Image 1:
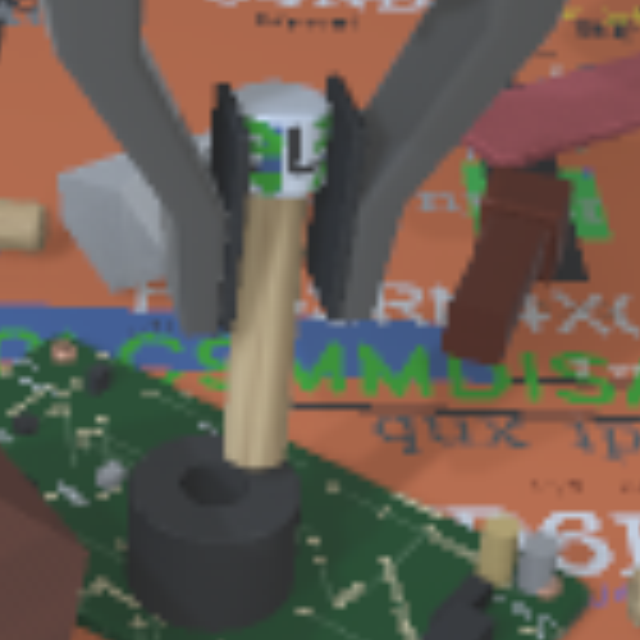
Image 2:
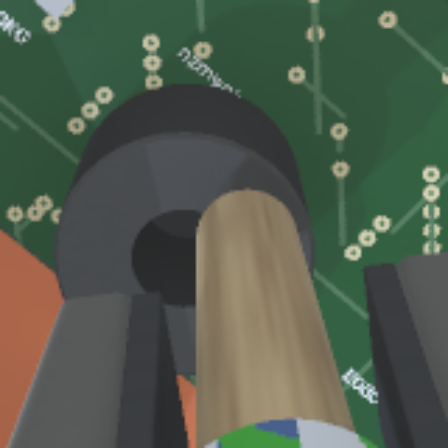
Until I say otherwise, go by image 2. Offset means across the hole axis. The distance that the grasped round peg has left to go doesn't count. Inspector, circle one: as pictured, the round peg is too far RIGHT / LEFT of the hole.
Right

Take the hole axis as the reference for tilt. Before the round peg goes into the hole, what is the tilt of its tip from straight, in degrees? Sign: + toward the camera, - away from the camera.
-5°

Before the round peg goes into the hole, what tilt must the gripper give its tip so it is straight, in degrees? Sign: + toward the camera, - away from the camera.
+5°

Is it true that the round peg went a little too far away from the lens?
No

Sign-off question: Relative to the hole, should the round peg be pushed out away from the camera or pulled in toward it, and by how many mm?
Out away from the camera, 3.2 mm

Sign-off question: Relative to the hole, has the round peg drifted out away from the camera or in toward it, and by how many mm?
In toward the camera, 3.2 mm
